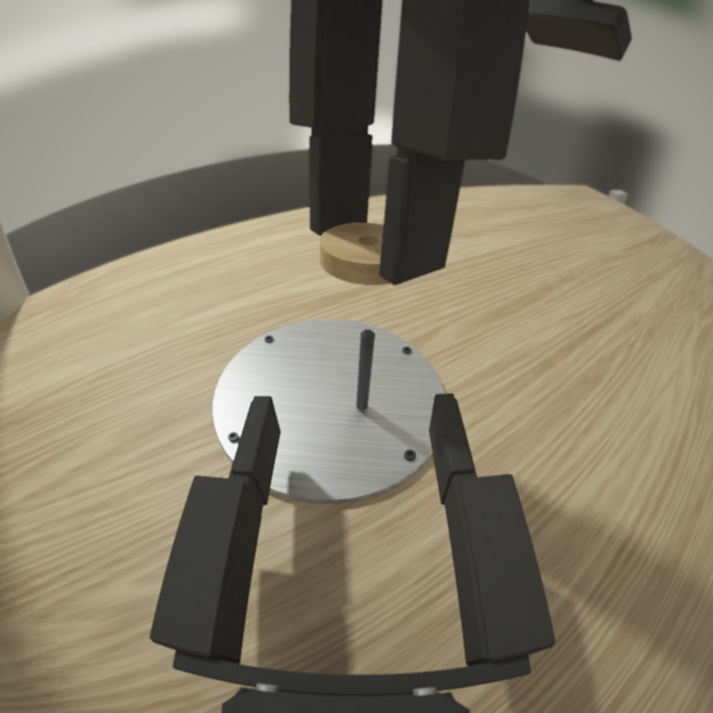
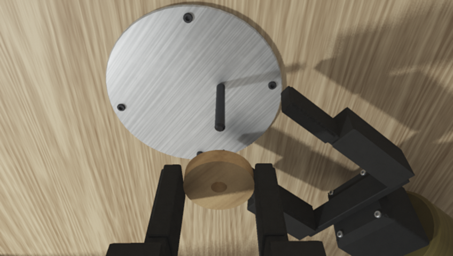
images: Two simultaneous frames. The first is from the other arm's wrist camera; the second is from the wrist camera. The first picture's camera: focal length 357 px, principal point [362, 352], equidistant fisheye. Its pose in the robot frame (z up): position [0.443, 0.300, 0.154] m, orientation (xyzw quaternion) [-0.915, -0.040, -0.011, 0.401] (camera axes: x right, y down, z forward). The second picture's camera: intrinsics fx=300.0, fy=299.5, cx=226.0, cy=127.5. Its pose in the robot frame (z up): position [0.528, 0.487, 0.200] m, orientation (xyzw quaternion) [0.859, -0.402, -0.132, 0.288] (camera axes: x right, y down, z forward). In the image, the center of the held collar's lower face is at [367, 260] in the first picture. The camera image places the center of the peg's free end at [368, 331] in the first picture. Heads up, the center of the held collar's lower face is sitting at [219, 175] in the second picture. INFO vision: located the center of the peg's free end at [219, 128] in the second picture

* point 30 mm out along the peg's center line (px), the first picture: [373, 271]
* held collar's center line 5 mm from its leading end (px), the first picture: [368, 248]
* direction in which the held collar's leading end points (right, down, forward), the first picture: [-0.05, 0.73, 0.68]
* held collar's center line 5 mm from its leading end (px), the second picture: [219, 182]
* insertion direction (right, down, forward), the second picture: [0.00, -0.60, 0.80]
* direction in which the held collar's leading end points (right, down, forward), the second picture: [-0.01, -0.60, 0.80]
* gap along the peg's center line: 35.3 mm
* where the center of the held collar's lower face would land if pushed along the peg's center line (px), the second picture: [220, 132]
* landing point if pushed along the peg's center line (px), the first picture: [362, 334]
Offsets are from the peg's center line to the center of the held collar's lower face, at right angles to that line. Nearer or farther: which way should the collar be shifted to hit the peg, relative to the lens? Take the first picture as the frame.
Farther
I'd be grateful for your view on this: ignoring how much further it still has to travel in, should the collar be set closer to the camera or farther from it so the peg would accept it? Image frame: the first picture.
farther
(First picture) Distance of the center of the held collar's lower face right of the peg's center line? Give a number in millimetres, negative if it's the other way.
-2.3
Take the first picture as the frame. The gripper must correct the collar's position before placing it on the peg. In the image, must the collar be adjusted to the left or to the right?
To the right
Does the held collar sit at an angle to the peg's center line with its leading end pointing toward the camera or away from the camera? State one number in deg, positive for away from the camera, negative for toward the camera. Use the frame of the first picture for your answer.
0
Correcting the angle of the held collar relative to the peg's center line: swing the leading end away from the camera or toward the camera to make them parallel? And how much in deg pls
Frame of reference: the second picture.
0 deg
